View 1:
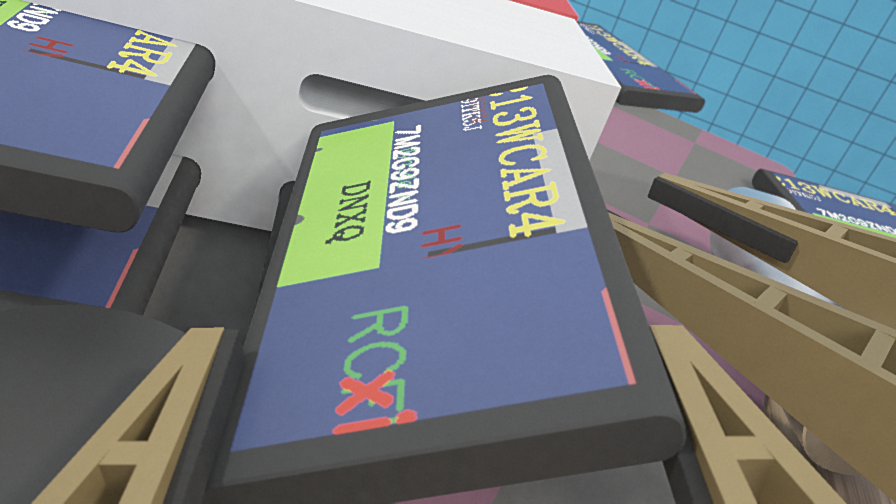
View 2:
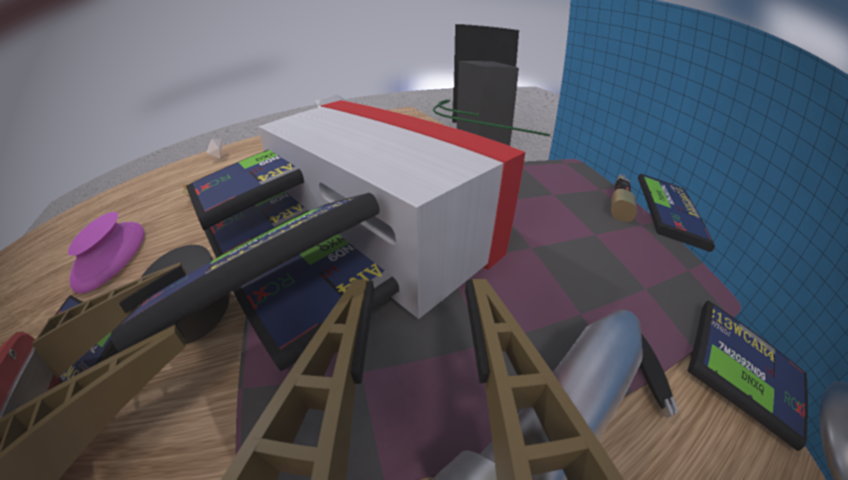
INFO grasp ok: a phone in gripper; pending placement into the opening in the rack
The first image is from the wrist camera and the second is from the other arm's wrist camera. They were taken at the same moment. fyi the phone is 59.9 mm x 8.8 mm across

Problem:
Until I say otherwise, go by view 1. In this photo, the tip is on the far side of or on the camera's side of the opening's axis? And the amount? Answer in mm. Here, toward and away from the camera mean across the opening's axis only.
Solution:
1.9 mm to the camera's side
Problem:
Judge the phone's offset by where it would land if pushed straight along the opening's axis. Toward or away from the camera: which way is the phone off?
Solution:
Toward the camera
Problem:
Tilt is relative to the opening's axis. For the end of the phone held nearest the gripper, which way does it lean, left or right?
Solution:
left
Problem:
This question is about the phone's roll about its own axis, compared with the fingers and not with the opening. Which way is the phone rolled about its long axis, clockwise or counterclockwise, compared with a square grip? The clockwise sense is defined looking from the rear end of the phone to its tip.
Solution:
counterclockwise
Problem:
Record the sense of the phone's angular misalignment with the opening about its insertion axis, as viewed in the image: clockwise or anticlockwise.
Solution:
anticlockwise
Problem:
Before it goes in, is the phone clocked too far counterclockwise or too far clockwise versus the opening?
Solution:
counterclockwise
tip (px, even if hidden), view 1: (434, 116)
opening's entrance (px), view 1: (426, 120)
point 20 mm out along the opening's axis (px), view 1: (431, 158)
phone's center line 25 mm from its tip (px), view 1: (434, 167)
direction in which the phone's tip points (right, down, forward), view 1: [-0.01, -0.57, 0.82]
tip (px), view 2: (347, 208)
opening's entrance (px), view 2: (351, 209)
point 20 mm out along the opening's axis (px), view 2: (313, 228)
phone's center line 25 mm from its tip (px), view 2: (297, 232)
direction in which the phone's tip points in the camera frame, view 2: [0.74, -0.45, 0.50]
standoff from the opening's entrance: 2.7 mm
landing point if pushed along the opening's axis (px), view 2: (352, 205)
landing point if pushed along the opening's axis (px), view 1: (434, 111)
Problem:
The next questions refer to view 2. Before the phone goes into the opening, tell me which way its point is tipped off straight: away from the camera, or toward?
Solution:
Toward
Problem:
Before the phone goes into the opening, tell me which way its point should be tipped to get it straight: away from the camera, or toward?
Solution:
Away
